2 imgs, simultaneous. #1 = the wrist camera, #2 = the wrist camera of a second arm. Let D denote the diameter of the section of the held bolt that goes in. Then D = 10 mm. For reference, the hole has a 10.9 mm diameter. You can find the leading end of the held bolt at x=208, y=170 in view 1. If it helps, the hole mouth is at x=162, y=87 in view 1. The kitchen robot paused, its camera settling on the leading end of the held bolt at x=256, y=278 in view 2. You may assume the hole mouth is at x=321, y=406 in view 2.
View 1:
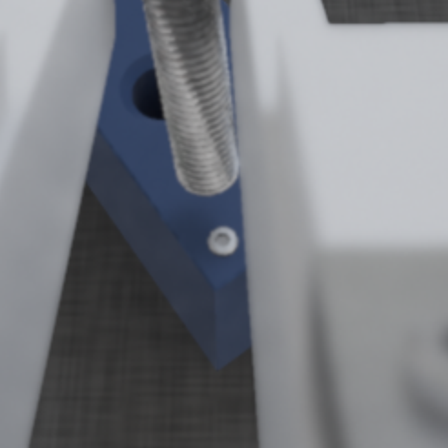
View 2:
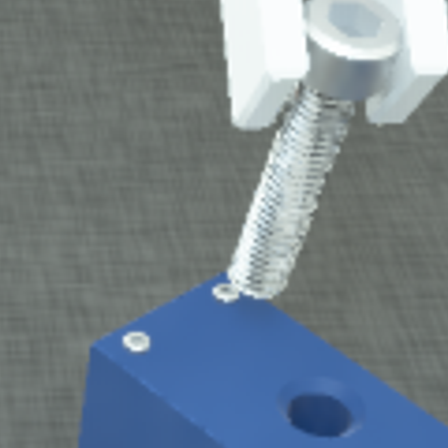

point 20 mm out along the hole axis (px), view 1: x=155, y=21
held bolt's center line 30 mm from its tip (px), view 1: x=187, y=41
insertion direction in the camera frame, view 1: [0.00, 0.62, 0.78]
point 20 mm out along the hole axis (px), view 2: x=345, y=313
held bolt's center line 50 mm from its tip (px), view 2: x=344, y=46
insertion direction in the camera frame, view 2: [-0.05, 0.73, 0.68]
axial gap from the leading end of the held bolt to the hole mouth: 10 mm
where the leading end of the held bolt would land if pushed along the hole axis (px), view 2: x=246, y=324
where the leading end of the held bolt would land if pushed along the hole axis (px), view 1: x=209, y=199

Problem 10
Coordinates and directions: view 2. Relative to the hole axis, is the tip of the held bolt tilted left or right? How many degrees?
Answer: left, 7°

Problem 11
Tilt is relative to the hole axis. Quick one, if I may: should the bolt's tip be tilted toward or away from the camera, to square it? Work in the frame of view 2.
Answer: Toward

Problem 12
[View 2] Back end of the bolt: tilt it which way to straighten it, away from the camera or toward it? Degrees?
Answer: Away from the camera, 6°

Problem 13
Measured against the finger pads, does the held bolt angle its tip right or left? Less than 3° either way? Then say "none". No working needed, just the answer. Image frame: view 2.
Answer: left

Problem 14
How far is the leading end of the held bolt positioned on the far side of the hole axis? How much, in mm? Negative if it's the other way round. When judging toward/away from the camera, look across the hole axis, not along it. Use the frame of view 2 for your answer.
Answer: 17

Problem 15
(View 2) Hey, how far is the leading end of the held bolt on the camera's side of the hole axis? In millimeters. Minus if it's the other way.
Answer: -17

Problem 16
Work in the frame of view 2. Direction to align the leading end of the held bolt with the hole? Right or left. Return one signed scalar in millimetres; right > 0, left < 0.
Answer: 15

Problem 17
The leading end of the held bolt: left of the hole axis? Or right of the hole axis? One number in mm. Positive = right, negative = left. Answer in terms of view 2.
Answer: -15
